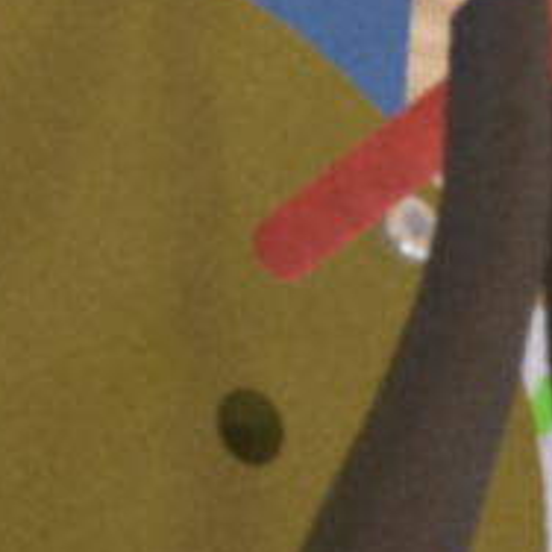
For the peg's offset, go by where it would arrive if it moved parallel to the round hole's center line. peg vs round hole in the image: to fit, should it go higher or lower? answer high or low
low
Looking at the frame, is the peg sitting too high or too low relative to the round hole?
Too high
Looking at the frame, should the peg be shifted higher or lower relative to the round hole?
Lower
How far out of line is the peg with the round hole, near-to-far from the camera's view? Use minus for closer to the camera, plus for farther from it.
+4 mm
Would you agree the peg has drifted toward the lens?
No
